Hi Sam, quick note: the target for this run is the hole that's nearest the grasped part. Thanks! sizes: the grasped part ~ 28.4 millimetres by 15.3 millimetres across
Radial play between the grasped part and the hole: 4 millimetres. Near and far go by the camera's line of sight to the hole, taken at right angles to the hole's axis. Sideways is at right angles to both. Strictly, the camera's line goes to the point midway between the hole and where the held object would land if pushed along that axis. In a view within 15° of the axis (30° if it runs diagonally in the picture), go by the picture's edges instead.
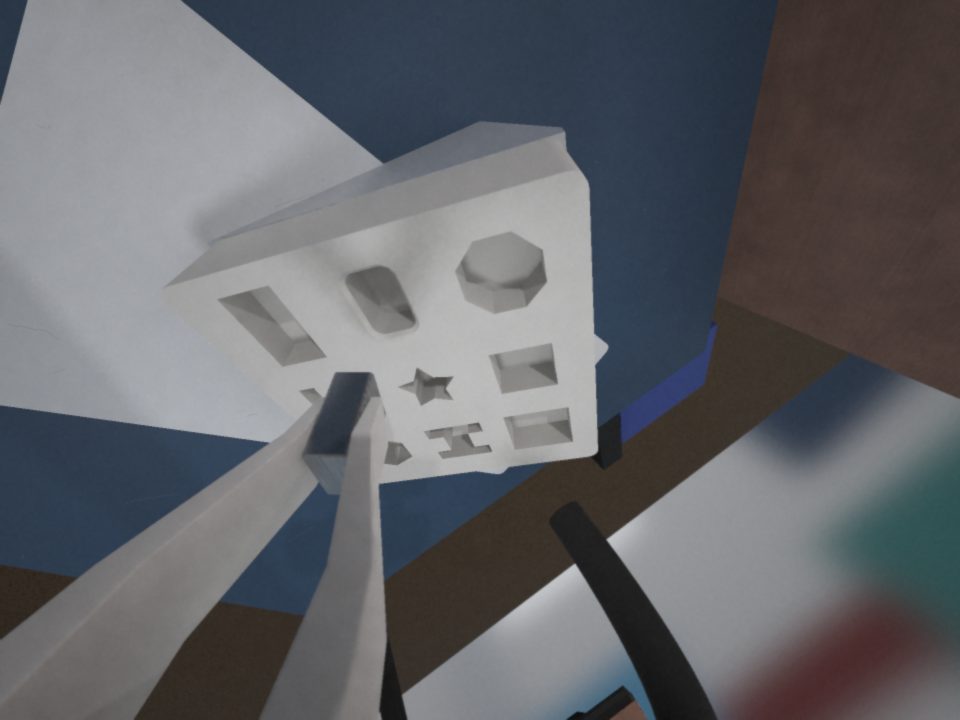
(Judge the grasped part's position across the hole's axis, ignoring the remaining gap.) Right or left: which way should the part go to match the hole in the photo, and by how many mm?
Left, 3.7 mm

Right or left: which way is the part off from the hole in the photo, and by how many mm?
Right, 3.7 mm

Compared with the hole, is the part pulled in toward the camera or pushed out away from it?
Pushed out

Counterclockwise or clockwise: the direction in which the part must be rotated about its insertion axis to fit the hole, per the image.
counterclockwise

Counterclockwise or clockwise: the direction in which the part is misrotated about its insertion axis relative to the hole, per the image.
clockwise
